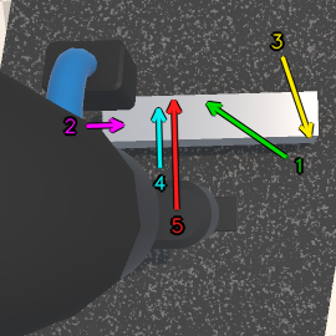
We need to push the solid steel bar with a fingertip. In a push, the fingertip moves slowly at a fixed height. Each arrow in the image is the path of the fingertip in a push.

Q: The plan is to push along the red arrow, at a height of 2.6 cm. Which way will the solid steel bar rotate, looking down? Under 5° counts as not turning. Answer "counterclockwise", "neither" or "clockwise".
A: clockwise

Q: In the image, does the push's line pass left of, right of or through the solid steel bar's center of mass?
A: Left of it

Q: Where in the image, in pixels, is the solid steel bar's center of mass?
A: (213, 121)

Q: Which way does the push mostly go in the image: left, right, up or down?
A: up

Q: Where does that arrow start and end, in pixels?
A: From (176, 208) to (173, 101)
